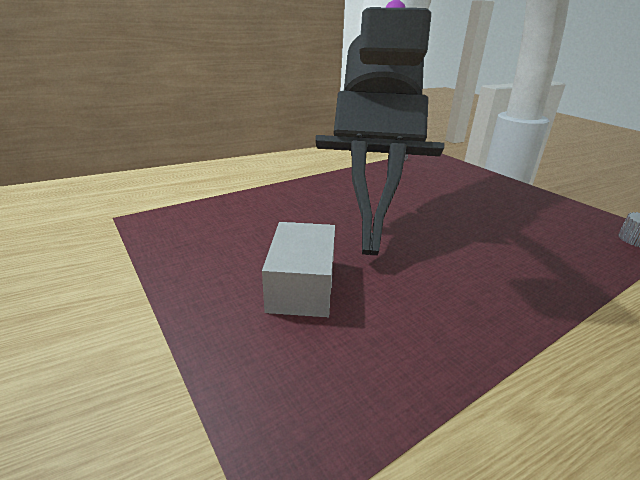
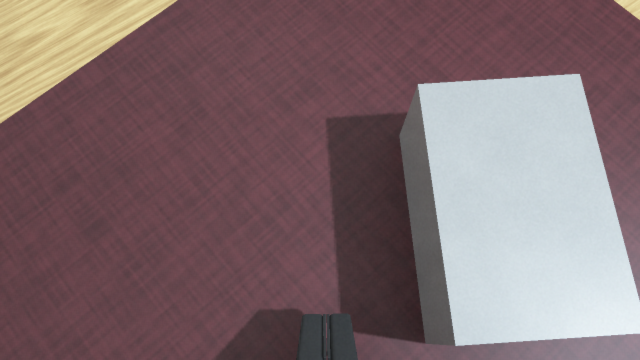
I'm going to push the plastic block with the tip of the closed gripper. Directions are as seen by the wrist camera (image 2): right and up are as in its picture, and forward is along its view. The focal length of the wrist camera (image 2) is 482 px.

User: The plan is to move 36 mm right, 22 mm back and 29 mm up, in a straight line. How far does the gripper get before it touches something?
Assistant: About 32 mm
